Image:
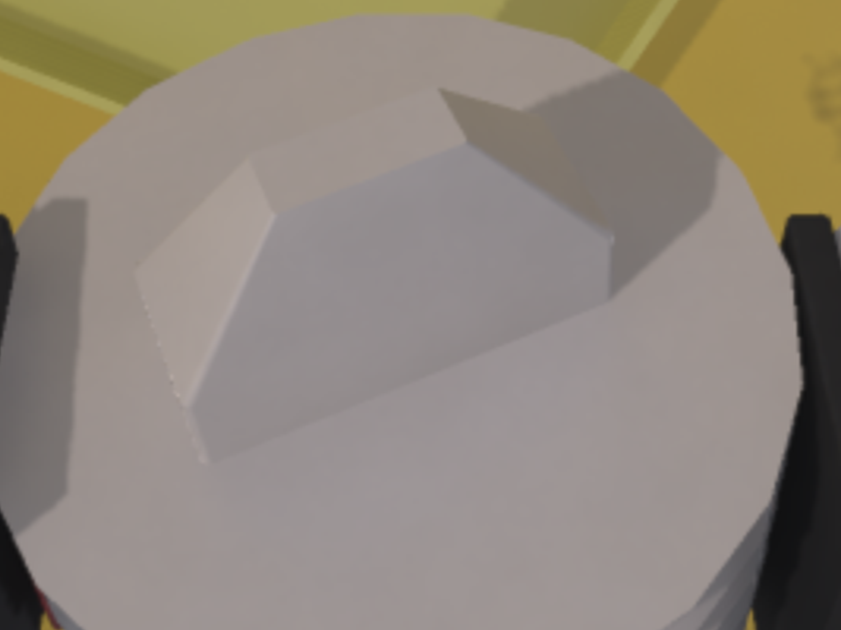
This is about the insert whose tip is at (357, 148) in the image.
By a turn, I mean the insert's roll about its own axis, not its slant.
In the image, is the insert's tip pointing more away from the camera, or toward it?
Toward
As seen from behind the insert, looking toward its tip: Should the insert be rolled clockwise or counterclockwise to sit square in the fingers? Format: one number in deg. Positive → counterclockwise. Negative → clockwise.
22
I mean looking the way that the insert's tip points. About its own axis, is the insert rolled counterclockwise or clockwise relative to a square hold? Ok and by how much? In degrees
22° clockwise
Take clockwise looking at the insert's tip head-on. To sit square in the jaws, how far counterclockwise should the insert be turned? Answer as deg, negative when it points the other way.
-22
